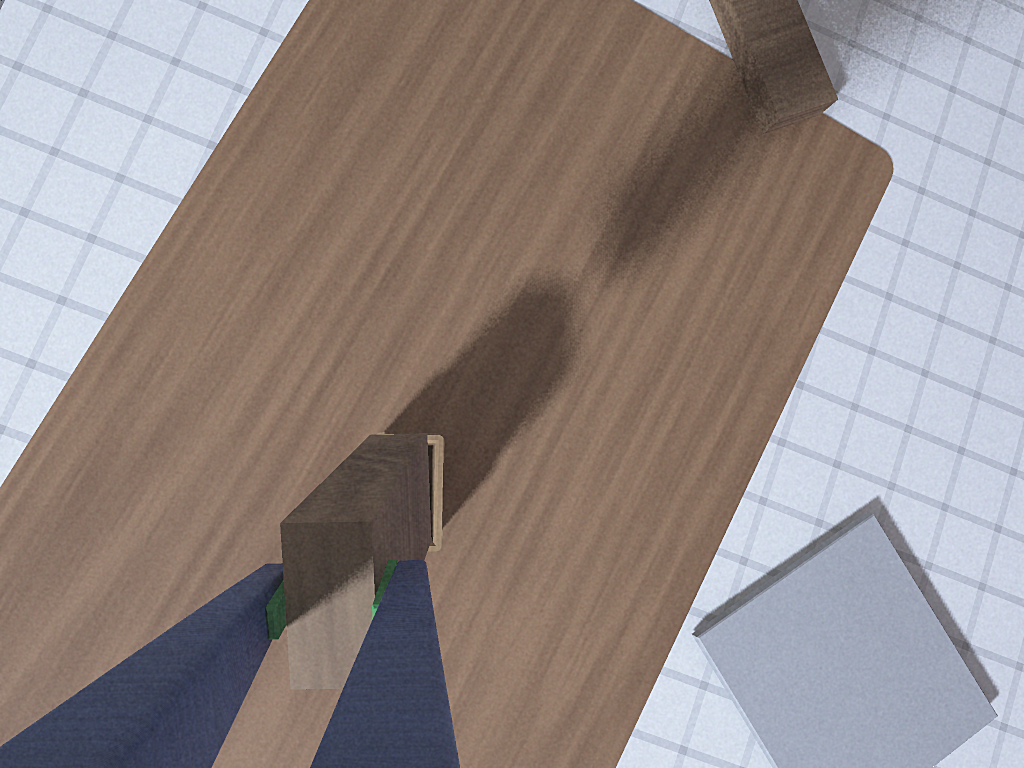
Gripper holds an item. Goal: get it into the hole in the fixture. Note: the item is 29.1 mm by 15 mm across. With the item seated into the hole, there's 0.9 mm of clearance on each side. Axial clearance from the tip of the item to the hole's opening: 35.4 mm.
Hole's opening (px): (407, 492)
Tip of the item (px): (401, 488)
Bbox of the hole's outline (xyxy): [378, 442, 435, 542]
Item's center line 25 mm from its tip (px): (384, 516)
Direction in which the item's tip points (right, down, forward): [0.01, -0.13, 0.99]
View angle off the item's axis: 18°
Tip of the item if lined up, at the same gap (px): (406, 497)
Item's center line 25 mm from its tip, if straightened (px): (399, 491)
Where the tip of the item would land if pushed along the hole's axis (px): (402, 484)
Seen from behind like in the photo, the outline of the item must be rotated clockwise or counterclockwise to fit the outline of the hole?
clockwise
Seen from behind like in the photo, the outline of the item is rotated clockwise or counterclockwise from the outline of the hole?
counterclockwise
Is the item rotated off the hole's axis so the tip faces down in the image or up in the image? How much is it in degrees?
Up, 13°
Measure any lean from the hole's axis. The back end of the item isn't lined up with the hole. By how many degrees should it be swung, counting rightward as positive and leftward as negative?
+8°
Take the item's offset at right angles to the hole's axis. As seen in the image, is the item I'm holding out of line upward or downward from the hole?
upward
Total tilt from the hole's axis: 15°
